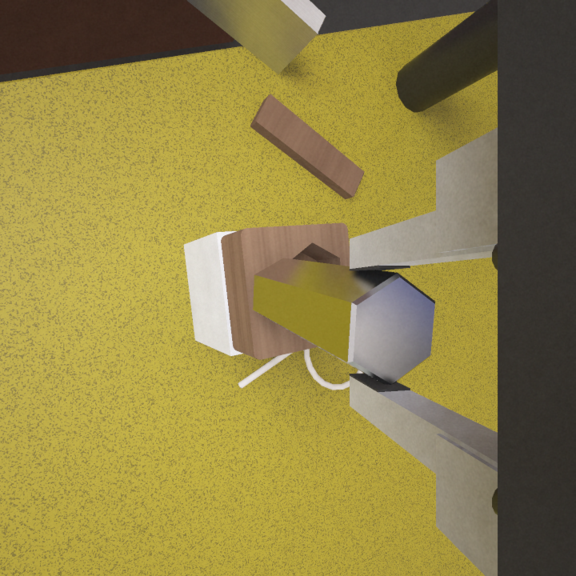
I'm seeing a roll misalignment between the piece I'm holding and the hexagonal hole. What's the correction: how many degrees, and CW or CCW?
6.7° CCW

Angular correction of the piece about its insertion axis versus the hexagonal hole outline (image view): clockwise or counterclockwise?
counterclockwise

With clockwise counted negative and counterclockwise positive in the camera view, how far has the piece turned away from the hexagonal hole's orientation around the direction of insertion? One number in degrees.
-6.7°

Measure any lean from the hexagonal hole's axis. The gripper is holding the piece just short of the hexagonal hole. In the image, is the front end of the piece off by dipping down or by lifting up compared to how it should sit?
up

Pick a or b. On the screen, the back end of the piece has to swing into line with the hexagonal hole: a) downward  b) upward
b

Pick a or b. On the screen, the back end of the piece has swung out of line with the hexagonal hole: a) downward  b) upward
a

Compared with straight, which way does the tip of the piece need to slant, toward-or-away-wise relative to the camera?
Toward the camera

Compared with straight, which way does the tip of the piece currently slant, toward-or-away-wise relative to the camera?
Away from the camera

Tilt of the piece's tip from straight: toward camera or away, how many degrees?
Away, 5.8°

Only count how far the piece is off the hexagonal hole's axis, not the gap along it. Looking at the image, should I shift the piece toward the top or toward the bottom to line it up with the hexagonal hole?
Shift it toward the top of the image.

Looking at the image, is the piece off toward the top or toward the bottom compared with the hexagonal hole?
It's off toward the bottom of the image.

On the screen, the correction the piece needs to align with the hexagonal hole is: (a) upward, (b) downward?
(a) upward

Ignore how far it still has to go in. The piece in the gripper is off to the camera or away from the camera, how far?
To the camera, 27.3 mm.

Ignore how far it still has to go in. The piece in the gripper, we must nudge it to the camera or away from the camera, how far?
Away from the camera, 27.3 mm.

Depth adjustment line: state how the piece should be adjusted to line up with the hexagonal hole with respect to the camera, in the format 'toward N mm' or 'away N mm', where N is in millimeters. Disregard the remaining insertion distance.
away 27.3 mm
